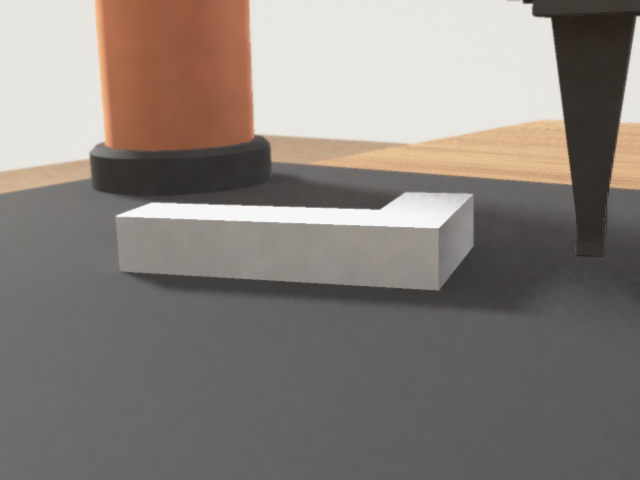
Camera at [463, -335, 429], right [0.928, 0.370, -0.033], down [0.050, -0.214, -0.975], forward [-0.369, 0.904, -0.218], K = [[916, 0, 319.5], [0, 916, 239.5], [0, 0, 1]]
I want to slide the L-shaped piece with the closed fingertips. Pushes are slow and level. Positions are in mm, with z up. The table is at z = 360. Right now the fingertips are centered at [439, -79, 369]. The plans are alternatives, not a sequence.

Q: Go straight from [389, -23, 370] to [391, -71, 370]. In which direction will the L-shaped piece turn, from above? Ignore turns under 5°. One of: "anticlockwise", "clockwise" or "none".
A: clockwise

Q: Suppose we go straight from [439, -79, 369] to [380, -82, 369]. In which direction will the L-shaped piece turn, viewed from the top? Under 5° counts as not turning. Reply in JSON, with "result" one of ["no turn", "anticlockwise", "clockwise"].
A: {"result": "no turn"}

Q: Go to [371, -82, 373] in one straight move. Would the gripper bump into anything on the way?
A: Yes

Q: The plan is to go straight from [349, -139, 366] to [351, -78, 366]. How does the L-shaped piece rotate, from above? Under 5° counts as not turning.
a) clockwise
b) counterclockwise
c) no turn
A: a

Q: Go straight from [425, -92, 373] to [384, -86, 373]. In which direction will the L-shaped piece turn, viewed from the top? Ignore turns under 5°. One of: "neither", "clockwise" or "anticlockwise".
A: neither
